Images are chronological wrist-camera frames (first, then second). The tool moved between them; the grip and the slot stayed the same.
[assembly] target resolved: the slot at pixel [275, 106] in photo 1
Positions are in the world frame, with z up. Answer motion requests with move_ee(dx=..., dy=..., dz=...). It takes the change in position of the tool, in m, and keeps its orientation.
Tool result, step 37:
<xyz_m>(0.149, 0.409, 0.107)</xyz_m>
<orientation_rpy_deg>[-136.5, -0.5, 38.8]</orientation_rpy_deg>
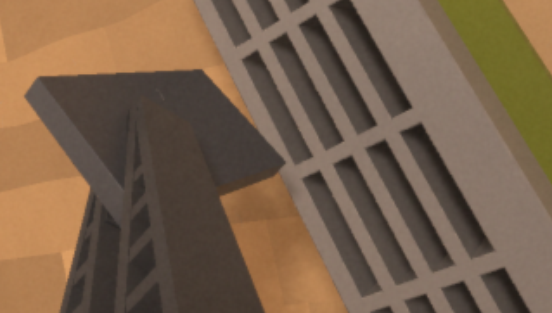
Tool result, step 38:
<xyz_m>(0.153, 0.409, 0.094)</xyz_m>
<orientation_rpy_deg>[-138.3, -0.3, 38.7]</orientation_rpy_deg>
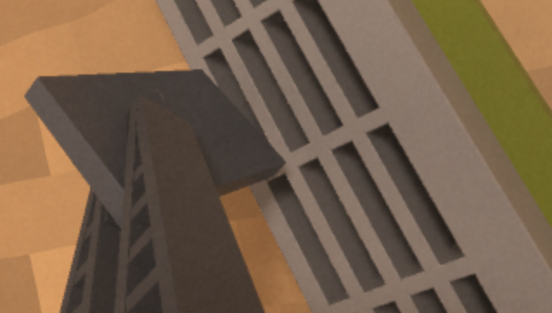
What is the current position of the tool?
(0.153, 0.409, 0.094)

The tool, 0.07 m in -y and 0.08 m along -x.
move_ee(dx=-0.080, dy=-0.070, dz=0.000)
